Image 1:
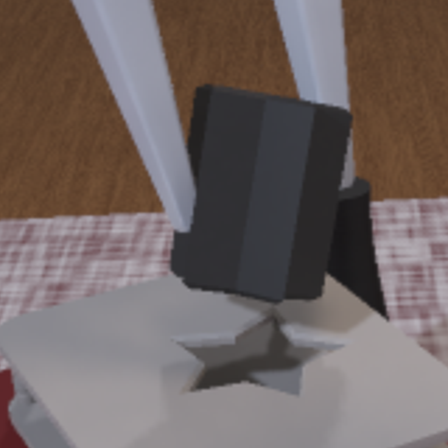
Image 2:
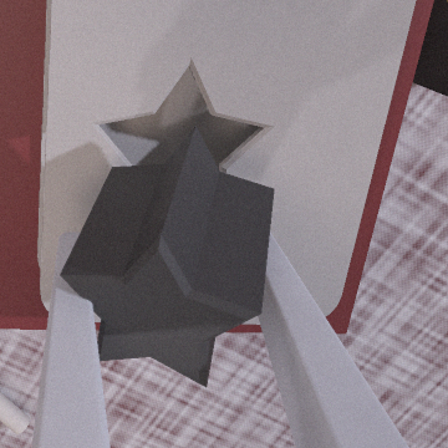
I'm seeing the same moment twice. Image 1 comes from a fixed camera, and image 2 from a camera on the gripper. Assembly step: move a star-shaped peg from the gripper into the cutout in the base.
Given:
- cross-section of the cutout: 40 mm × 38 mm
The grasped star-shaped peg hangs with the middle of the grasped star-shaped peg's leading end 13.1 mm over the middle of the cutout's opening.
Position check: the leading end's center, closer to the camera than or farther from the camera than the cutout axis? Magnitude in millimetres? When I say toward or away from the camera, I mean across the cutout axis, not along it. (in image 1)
5.5 mm farther
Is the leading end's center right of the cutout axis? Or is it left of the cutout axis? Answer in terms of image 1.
Left
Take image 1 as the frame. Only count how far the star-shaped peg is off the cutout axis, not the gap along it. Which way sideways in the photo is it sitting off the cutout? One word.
left
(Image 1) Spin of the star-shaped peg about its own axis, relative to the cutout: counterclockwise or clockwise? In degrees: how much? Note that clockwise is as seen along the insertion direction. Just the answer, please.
2.4° counterclockwise
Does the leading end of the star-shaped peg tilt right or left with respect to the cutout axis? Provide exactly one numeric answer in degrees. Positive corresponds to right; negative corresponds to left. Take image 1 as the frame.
-14.0
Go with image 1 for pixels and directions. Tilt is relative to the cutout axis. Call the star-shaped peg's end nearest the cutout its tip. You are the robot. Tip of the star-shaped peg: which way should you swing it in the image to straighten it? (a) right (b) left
a
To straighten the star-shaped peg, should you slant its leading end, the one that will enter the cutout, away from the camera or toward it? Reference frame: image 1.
away
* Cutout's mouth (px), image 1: (256, 353)
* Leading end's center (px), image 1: (240, 290)
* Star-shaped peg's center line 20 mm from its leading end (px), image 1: (255, 200)
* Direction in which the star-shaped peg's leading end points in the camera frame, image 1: [-0.17, 0.96, 0.21]
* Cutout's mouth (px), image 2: (179, 153)
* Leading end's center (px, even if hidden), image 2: (188, 196)
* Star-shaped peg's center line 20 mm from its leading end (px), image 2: (173, 247)
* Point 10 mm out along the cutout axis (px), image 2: (189, 167)
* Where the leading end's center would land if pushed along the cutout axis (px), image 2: (175, 176)
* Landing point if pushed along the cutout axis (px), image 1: (245, 342)
